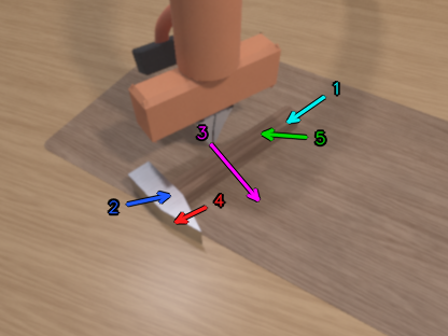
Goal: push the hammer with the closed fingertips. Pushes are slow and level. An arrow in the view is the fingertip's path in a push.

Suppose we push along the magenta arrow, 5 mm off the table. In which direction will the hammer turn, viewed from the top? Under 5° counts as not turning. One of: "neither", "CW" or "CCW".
CW
